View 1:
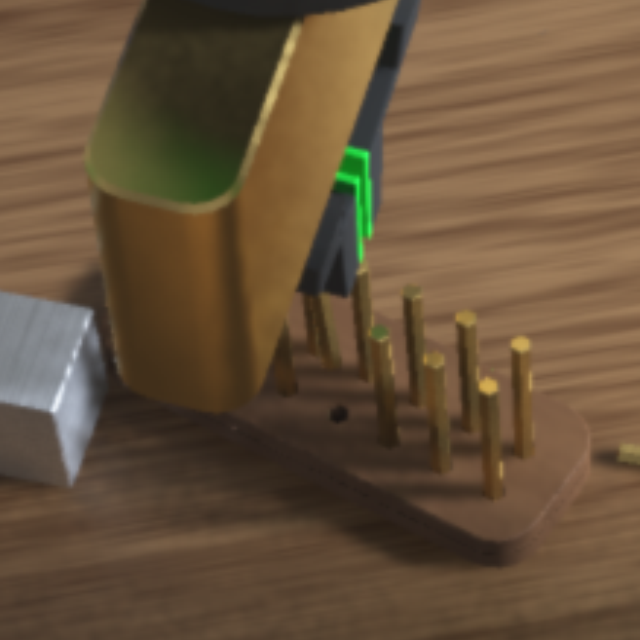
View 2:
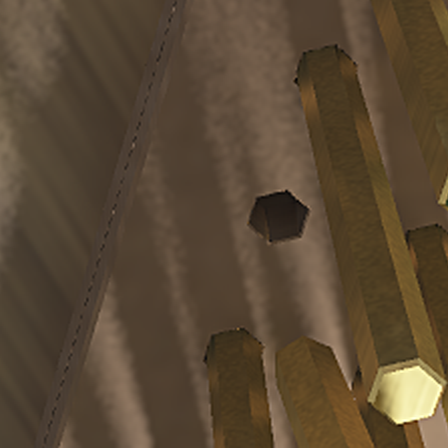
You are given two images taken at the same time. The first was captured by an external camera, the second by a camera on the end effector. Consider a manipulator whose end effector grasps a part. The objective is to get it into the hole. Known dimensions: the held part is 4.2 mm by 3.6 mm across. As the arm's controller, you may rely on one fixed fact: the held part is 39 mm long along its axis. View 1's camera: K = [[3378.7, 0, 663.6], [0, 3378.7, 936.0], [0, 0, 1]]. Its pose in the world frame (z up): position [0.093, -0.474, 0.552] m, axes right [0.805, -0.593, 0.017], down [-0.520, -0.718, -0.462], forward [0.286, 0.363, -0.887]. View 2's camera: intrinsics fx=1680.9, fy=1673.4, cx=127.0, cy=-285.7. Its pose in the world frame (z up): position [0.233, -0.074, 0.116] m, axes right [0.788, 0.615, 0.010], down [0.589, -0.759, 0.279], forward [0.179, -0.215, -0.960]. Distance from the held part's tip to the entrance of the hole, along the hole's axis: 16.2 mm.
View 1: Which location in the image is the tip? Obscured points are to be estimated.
(332, 363)
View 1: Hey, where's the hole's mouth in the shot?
(338, 413)
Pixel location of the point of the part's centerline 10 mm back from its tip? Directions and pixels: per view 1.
(325, 326)
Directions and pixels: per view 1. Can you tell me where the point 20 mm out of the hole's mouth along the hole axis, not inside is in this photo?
(330, 351)
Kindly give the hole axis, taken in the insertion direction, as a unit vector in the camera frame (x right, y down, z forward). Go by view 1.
[-0.02, 0.46, 0.89]
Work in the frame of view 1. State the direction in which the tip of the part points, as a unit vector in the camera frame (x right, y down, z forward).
[0.06, 0.57, 0.82]
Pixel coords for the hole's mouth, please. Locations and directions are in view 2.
(278, 217)
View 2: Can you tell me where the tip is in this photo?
(302, 363)
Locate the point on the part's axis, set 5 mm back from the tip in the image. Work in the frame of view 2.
(320, 409)
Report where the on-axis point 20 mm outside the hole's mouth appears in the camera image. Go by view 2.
(310, 403)
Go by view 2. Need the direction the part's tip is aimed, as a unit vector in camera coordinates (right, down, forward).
[-0.11, -0.17, 0.98]
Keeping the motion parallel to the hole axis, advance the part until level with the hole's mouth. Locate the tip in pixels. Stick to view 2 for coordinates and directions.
(278, 217)
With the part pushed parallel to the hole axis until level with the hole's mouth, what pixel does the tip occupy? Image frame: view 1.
(338, 414)
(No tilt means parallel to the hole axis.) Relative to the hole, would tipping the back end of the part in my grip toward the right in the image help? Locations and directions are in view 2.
No
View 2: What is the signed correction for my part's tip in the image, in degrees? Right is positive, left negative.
7.0°
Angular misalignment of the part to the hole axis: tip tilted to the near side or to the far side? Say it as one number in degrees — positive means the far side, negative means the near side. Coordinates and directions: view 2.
5.0
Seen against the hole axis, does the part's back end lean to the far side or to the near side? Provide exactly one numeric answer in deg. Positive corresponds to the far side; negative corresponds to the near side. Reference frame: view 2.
-5.0
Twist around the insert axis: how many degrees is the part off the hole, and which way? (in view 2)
16.4°, counterclockwise
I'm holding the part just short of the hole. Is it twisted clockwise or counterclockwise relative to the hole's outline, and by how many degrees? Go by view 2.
Counterclockwise, 16.4 degrees.
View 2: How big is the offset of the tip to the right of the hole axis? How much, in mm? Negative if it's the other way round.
0
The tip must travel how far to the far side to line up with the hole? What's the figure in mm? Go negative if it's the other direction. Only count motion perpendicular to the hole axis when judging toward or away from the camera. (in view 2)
0
